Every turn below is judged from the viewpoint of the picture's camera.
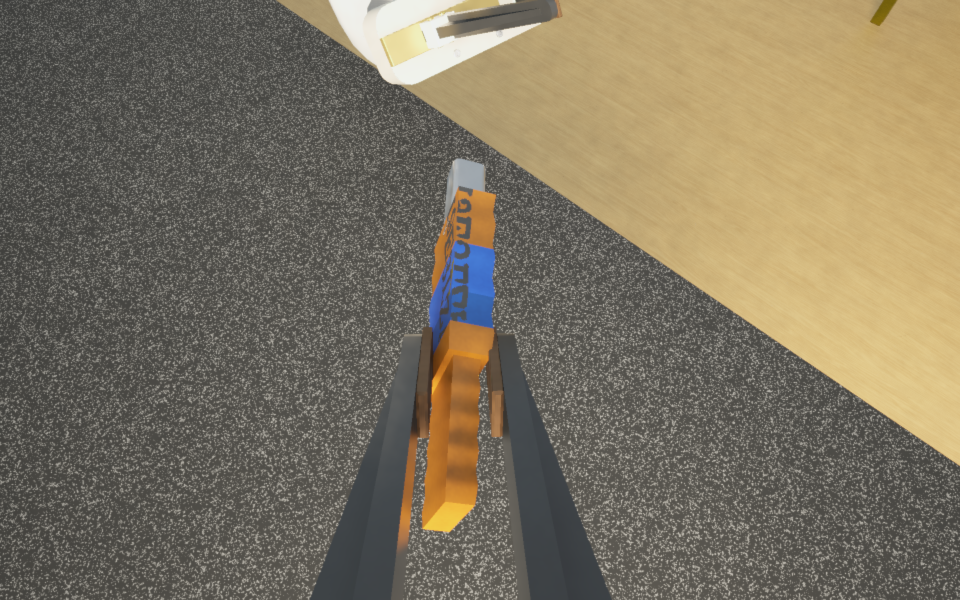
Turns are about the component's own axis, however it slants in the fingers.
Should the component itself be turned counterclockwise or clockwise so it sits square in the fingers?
counterclockwise
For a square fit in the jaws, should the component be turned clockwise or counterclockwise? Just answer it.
counterclockwise
